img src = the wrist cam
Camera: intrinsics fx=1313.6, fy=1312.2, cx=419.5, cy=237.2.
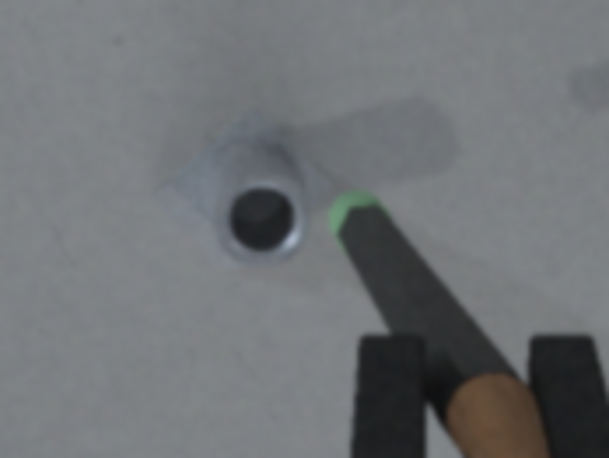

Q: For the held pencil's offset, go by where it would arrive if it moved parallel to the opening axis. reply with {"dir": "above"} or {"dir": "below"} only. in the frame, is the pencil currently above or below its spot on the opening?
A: {"dir": "above"}

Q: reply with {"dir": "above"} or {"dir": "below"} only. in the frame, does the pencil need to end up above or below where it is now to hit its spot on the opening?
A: {"dir": "below"}

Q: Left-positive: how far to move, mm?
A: 16 mm
